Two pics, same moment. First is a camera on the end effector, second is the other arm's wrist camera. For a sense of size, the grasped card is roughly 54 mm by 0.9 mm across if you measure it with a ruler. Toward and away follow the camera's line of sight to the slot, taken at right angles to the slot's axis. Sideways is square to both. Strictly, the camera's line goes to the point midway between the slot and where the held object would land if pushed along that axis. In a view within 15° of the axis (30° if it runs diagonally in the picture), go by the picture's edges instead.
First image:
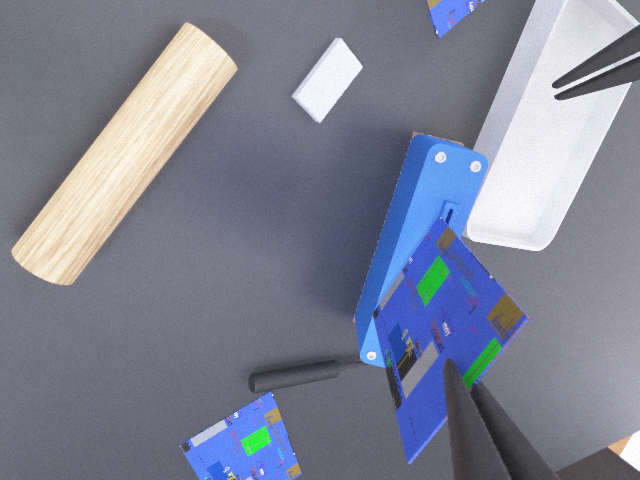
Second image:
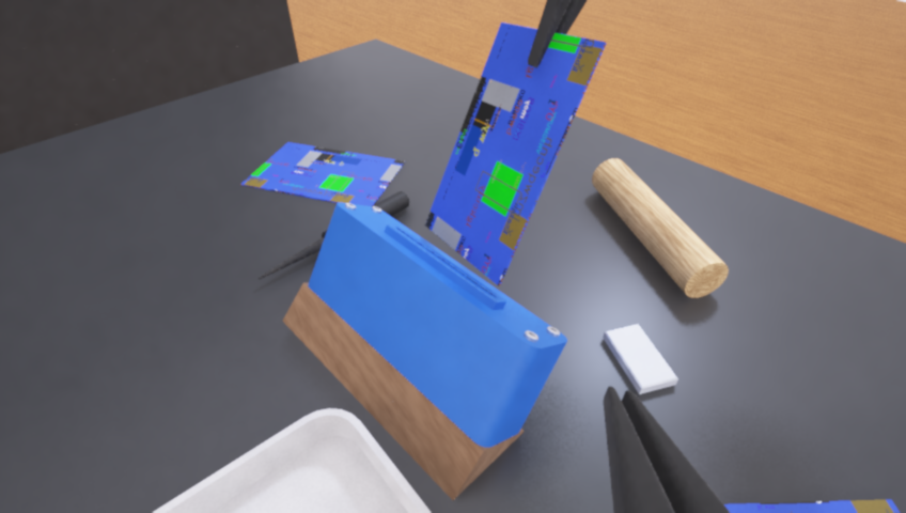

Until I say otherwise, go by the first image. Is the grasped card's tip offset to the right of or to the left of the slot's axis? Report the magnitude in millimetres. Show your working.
Leading end at [404, 267], slot at [430, 266]
Gap along the axis ≈ 1.8 mm
Pushed straight in, it lands at [404, 265]
Its miss has a component of 22.6 px left
Scale that way ≈ 2.28 px/mm
Offset = 22.6 / 2.28 = 9.9 mm
So: Left, 9.9 mm
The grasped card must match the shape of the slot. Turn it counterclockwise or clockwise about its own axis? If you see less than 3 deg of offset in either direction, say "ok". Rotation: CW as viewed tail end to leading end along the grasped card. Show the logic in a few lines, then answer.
Across its leading end, its midline runs from [374, 311] to [437, 218]
Matched to the slot, that would run from [387, 316] to [424, 213]
So it's rolled about 14° clockwise
So: Counterclockwise
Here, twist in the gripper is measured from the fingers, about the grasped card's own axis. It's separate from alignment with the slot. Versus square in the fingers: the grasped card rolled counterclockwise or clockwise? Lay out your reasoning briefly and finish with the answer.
Across its leading end, its midline runs from [374, 311] to [437, 218]
Square in the fingers, that would run from [387, 316] to [424, 213]
So it's rolled about 14° clockwise
So: Clockwise
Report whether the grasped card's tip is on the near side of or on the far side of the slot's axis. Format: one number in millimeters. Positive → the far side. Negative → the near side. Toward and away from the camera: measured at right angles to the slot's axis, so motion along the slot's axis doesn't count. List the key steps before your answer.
The first image: leading end at [404, 267], slot at [430, 266]
The second image: leading end at [458, 253], slot at [442, 259]
Let g be the gap along the axis, d the offset away from the first image's camera, and s the offset to the right in the first image
s ≈ -9.9 mm
In the first image it looks -5.2 mm out along the axis: 0.43 g + 0.9 d + 0.05 s = -5.2
In the second image it looks 4.8 mm out along the axis: 0.96 g - 0.04 d - 0.29 s = 4.8
Solving: g = 1.8 mm, d = -6.1 mm
So: -6.1
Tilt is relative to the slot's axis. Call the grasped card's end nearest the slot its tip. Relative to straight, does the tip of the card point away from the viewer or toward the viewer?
toward
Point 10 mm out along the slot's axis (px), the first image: [435, 275]
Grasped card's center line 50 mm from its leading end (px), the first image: [432, 325]
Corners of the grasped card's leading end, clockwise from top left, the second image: [426, 226], [427, 227], [497, 284], [495, 284]
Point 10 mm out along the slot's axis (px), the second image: [453, 235]
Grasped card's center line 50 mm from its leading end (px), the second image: [508, 131]
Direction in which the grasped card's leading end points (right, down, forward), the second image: [-0.36, 0.89, 0.28]
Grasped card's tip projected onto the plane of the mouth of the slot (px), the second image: [456, 257]
